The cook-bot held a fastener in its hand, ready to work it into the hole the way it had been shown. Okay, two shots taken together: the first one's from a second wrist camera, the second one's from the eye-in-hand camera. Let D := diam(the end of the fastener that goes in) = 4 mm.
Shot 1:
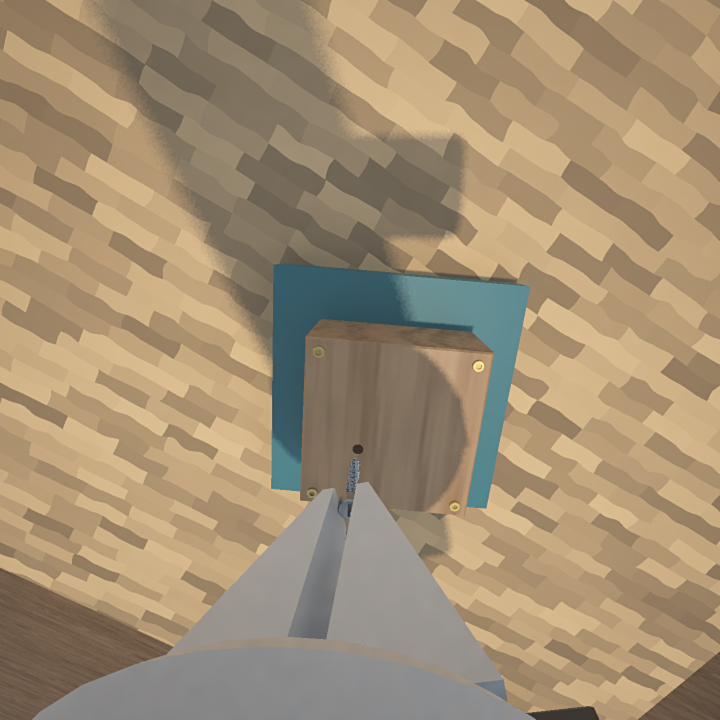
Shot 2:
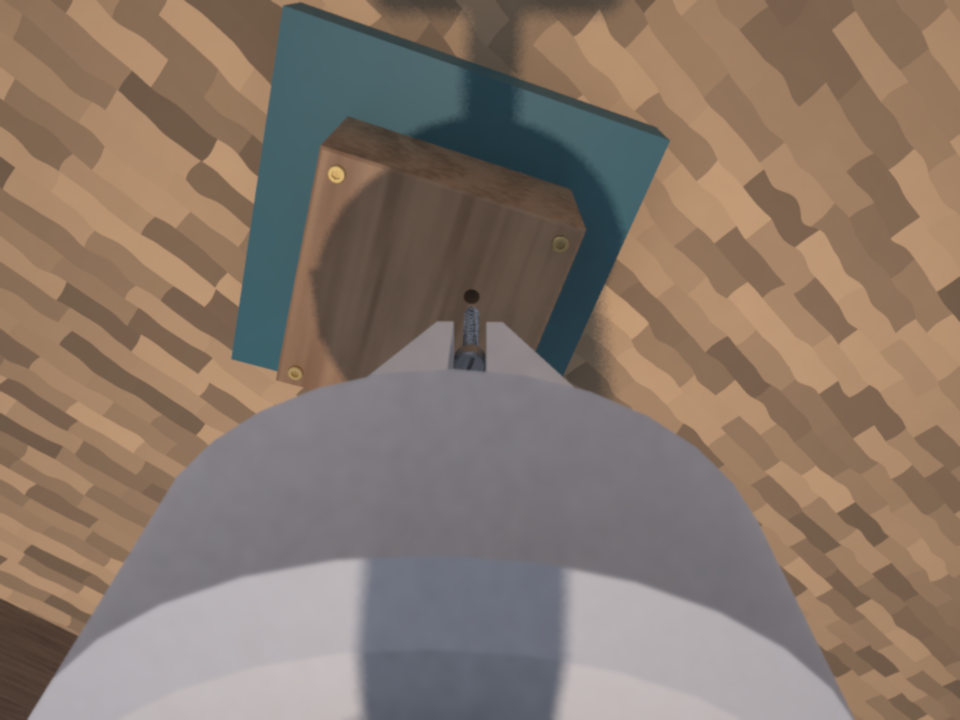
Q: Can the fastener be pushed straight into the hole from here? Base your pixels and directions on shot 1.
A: Yes. It's lined up and straight, so push it straight in.
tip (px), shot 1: (355, 462)
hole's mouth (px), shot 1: (357, 449)
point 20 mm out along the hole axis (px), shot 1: (354, 477)
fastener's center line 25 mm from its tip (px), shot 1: (350, 504)
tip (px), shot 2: (472, 313)
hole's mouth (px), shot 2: (471, 296)
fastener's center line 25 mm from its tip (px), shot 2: (469, 360)
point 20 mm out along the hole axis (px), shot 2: (470, 330)
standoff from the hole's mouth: 10.1 mm
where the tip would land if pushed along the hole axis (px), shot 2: (472, 297)
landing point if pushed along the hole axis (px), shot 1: (357, 449)
